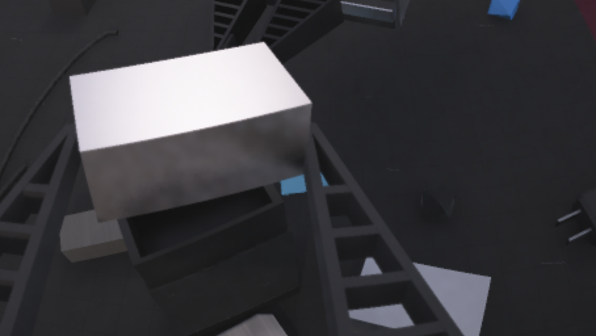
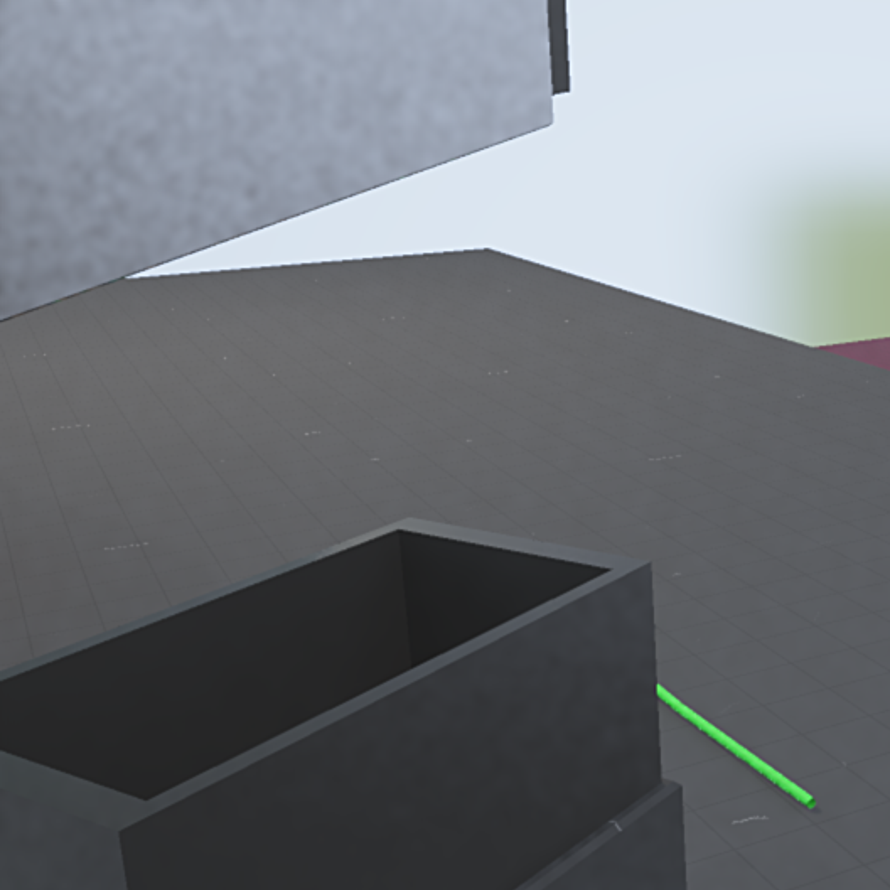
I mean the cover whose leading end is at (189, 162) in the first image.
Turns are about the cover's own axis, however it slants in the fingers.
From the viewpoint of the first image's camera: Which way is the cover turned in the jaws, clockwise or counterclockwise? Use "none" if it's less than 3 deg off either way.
counterclockwise
